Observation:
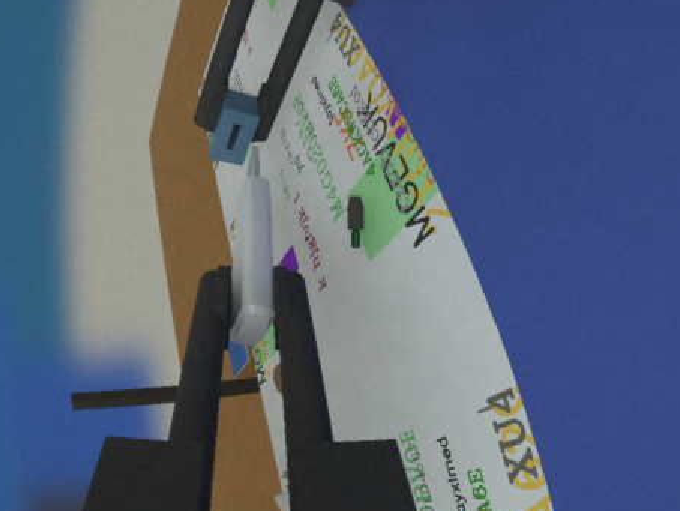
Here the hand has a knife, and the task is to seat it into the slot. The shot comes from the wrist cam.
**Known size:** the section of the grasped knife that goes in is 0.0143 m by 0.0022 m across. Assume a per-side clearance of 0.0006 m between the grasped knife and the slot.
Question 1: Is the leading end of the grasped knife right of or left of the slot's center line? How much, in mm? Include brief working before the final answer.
Tip at (252, 149), slot at (233, 138)
Gap along the axis ≈ 0.2 mm
Pushed straight in, it lands at (252, 149)
Its miss has a component of 18.7 px right
Scale that way ≈ 1.94 px/mm
Offset = 18.7 / 1.94 = 9.6 mm
Answer: 9.6 mm right
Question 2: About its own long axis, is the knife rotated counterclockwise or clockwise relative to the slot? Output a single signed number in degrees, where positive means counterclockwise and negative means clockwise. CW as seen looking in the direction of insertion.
1
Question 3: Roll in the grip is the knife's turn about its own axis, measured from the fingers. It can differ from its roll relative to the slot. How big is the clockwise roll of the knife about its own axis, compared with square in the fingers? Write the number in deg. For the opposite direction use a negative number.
17
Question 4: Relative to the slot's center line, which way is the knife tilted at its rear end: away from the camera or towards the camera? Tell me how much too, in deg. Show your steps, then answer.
If it were straight, the knife would be seen about 31° from end-on
It's seen about 31° from end-on
Its rear end leans 31 - 31 = 0°
Answer: 0°
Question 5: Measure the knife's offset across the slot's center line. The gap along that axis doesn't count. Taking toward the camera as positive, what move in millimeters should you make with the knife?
7.4 mm
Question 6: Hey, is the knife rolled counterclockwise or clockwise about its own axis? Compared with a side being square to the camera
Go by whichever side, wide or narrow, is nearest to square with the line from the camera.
Clockwise
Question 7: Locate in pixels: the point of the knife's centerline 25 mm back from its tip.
(252, 176)
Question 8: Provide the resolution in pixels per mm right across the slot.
2.0
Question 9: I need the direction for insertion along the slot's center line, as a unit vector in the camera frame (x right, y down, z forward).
[-0.03, -0.67, 0.74]
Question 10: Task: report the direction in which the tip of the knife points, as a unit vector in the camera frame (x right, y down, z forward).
[0.02, -0.67, 0.75]
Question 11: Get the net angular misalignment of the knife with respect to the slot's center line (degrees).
3
